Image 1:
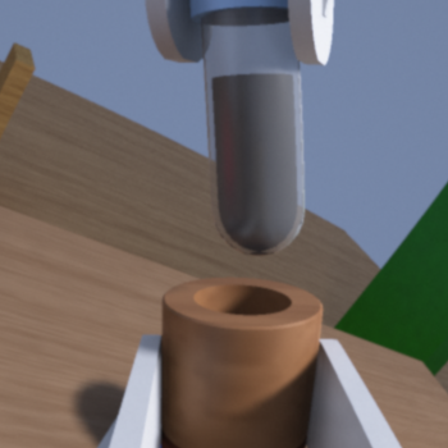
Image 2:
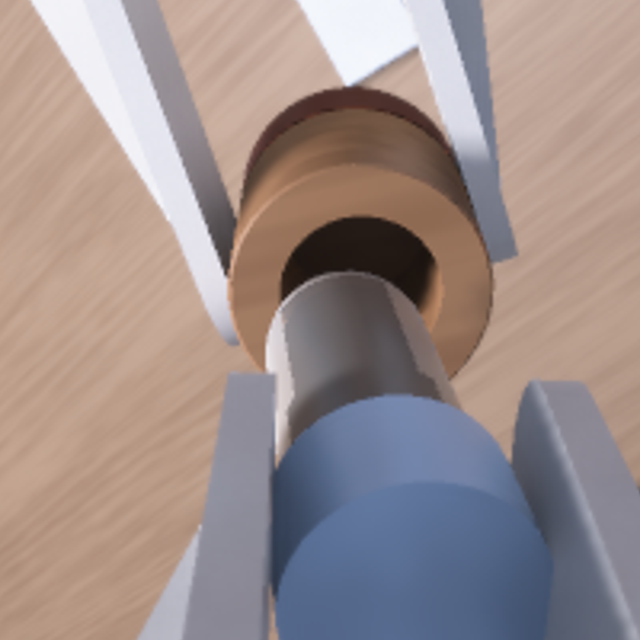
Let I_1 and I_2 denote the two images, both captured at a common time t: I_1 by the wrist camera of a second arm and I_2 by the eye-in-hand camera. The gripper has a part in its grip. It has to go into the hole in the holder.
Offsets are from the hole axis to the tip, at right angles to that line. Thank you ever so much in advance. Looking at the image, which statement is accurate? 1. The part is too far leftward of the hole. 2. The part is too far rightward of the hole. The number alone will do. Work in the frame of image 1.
2

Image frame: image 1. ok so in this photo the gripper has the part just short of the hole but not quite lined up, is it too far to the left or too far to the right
too far to the right

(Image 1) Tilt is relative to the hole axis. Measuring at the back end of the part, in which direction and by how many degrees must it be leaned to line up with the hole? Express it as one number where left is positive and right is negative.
-4.7°

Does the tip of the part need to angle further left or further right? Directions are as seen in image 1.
Further left
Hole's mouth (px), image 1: (242, 298)
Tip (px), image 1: (259, 253)
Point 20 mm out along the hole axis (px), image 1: (248, 190)
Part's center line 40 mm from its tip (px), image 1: (249, 27)
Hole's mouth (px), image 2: (361, 293)
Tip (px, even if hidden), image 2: (339, 325)
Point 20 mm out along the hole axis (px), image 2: (367, 366)
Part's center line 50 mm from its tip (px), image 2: (405, 562)
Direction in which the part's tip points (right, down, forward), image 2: [-0.07, -0.32, 0.95]
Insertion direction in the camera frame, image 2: [0.01, -0.34, 0.94]
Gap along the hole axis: 8.7 mm
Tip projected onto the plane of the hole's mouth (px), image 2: (338, 295)
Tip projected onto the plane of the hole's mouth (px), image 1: (256, 300)

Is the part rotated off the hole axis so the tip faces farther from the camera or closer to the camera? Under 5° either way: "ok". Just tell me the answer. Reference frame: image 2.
ok

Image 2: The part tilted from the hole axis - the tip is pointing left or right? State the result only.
Left
